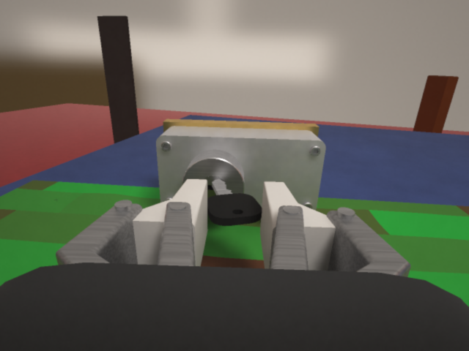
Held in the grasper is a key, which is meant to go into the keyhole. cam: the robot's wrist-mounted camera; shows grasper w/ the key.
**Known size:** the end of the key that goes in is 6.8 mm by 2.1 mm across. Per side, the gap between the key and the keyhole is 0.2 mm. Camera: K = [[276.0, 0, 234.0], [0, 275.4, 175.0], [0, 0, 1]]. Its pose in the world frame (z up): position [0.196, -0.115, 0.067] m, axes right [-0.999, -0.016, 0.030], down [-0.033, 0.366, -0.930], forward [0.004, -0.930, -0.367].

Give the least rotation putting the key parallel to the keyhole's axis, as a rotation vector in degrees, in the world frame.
[-1, 0, -16]
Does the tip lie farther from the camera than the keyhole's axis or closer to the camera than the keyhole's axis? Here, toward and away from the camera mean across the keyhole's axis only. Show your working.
Tip at [217, 181], keyhole at [213, 187]
Gap along the axis ≈ 0.5 mm
Pushed straight in, it lands at [217, 181]
Its miss has a component of 7.4 px closer to the camera
Scale that way ≈ 1.86 px/mm
Offset = 7.4 / 1.86 = 4.0 mm
Answer: Closer
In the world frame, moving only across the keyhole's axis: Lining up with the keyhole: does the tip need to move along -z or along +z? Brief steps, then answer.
Move right ≈ -1.5 mm, along [-0.98, 0.00, -0.18]
Move farther from the camera ≈ 4.0 mm, along [0.18, 0.00, -0.98]
z: -1.5 × -0.18 + 4.0 × -0.98 = -3.6 mm
Answer: -z
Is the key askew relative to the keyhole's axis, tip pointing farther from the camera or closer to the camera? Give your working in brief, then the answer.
Tip at [217, 181]
30 mm back along its center line: [234, 209]
If it were straight, that would be at [211, 211]
The difference has a component of 4.4 px closer to the camera
At about 2.27 px/mm, that's 4.4 / 2.27 = 1.9 mm
Its back end leans asin(1.9 / 30) = 4° that way, so its tip points farther from the camera
Answer: Farther
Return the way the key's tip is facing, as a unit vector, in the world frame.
[0.28, -0.96, -0.01]
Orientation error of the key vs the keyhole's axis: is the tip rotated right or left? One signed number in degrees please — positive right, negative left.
-16
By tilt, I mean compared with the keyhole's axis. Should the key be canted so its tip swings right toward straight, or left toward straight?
Right
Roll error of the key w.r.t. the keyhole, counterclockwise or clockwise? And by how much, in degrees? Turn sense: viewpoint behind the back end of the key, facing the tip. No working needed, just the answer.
0°
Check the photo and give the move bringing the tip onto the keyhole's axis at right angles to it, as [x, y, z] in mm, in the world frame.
[2.2, 0.0, -3.6]
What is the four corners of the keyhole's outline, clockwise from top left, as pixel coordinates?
[205, 184], [220, 185], [220, 190], [205, 189]
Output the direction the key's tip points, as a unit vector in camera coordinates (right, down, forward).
[-0.27, -0.35, 0.90]
